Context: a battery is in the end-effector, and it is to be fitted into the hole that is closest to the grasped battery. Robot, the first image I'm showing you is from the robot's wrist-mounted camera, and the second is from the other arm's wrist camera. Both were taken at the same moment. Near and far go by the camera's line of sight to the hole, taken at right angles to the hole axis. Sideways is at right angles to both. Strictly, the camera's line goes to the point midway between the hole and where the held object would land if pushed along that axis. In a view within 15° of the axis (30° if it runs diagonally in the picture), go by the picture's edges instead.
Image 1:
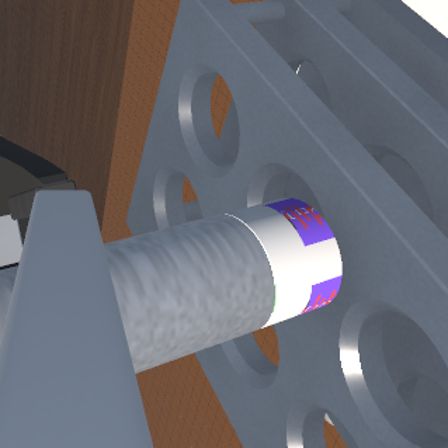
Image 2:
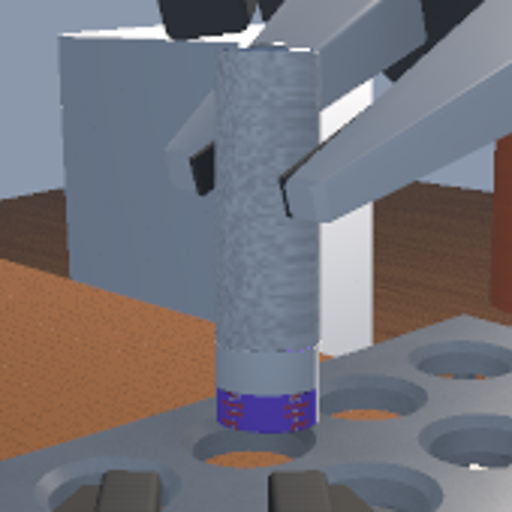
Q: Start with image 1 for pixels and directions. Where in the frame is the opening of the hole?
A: (285, 229)

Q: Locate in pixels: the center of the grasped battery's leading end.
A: (300, 251)

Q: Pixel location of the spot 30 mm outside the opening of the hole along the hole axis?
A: (130, 266)

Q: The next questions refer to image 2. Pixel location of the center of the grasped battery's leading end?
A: (267, 421)

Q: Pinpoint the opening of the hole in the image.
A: (248, 438)

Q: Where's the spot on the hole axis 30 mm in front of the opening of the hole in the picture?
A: (245, 273)

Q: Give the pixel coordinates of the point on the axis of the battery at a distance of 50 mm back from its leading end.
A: (267, 138)

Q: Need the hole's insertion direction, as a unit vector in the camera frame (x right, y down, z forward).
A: [0.03, 0.98, 0.20]

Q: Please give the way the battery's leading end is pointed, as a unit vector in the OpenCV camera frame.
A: [0.00, 1.00, 0.06]

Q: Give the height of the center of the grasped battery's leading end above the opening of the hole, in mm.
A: 1.3 mm

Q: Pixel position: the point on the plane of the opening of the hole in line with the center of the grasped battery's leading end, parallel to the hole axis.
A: (267, 427)

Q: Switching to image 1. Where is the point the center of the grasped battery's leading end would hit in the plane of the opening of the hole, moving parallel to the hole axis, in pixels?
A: (306, 250)

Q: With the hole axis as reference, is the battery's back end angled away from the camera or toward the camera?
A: Toward

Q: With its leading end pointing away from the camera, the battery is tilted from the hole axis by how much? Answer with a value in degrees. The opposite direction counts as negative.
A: 8

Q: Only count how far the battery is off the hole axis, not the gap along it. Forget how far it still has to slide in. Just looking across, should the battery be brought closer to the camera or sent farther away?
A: farther away

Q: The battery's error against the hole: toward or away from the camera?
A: Toward

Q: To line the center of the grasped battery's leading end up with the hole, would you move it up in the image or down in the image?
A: Up

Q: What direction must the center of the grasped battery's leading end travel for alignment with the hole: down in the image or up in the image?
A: Up

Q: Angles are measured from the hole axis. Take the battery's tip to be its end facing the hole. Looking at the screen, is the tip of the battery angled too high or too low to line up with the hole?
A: Too high

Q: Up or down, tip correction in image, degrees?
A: Down 2°

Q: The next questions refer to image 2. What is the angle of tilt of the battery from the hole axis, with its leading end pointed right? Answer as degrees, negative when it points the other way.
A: -1

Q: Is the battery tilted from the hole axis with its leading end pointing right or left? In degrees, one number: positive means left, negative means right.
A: 1
